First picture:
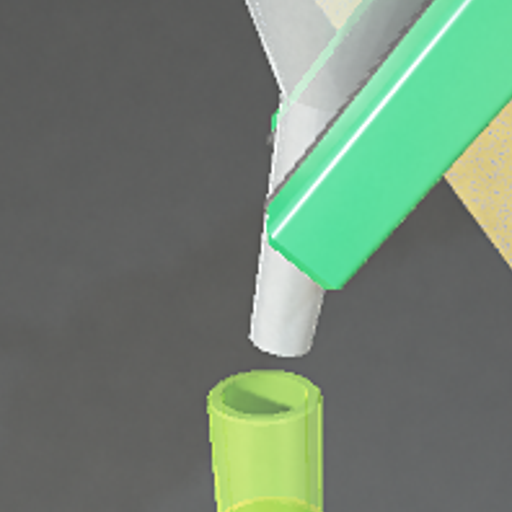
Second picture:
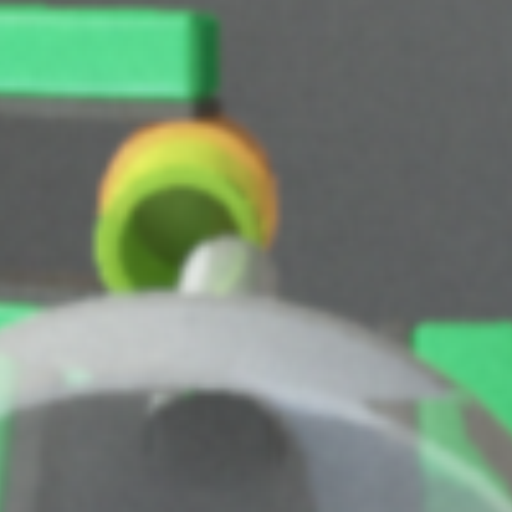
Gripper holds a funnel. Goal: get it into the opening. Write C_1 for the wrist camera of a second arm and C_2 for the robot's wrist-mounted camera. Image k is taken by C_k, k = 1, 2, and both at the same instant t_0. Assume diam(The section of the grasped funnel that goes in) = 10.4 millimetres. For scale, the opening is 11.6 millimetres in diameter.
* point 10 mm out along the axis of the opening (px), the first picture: (261, 324)
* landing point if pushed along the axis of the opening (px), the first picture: (281, 378)
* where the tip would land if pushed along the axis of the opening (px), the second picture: (232, 270)
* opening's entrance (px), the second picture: (180, 247)

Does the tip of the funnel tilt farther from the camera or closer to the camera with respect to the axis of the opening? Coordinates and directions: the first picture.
farther

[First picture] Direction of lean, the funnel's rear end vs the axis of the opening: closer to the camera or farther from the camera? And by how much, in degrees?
2° closer
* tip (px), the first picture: (280, 341)
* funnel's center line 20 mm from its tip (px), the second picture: (222, 376)
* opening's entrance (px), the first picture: (264, 394)

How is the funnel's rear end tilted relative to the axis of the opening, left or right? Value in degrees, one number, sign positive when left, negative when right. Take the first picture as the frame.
-12
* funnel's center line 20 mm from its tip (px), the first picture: (308, 195)
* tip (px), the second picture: (232, 281)
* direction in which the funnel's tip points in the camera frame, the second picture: [0.00, -0.39, 0.92]

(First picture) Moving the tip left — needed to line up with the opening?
yes

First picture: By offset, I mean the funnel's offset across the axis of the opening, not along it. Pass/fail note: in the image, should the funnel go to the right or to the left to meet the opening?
To the left

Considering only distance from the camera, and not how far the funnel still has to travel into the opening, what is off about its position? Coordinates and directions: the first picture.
It is too far from the camera
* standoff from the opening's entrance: 0.0055 m
